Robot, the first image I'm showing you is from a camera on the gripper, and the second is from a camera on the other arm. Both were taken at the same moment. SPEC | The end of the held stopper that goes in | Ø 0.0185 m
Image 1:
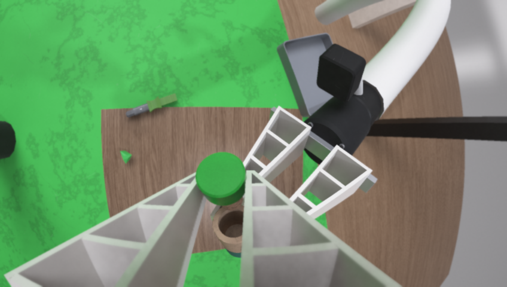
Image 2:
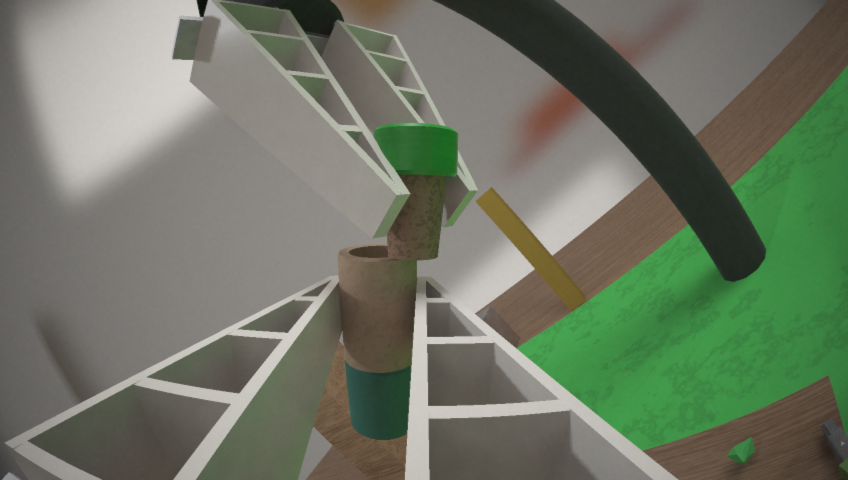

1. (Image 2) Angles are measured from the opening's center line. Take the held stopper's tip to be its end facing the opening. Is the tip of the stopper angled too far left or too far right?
Too far left
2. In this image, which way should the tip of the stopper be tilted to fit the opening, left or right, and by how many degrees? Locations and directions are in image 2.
Right, 2 degrees
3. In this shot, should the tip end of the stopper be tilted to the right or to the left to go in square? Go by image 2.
It should be tilted to the right.
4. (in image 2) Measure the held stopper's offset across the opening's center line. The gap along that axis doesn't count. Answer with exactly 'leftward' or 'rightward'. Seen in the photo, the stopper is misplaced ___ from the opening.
rightward
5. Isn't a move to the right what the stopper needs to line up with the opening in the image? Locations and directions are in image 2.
No
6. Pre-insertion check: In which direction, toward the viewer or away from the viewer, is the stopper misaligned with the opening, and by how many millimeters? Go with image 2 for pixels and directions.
Toward the viewer, 11.1 mm
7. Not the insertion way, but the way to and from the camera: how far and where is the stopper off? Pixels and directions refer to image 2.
11.1 mm too close to the camera
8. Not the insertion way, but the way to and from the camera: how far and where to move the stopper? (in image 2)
11.1 mm farther from the camera
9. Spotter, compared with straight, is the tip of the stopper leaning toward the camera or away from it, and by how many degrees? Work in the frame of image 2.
Toward the camera, 4°
